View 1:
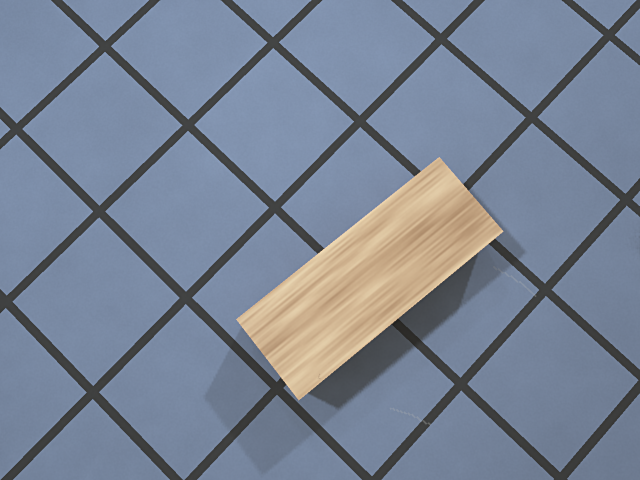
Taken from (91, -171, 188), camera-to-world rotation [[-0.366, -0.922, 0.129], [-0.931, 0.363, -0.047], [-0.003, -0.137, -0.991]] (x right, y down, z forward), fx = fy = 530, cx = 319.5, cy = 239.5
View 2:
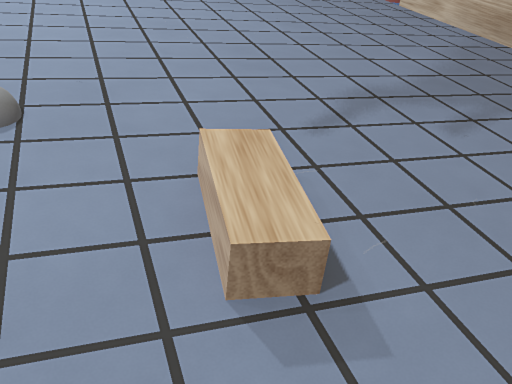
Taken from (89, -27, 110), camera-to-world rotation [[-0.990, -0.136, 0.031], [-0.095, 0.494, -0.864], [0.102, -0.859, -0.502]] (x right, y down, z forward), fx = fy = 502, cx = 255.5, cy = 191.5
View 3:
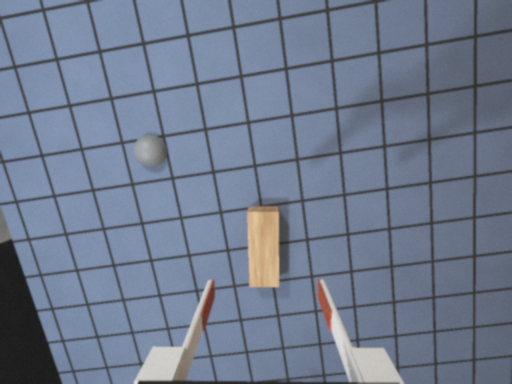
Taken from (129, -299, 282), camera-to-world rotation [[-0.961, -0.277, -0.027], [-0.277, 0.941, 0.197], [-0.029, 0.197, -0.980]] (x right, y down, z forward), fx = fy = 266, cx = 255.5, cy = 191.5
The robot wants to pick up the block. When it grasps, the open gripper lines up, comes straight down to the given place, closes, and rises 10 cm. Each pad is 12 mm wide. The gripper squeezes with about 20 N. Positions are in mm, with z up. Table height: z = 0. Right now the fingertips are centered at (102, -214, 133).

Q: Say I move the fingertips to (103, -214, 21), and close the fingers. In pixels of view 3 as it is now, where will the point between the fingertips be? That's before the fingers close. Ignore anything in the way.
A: (264, 227)

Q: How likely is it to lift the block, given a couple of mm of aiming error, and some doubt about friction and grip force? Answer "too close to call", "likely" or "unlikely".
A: too close to call
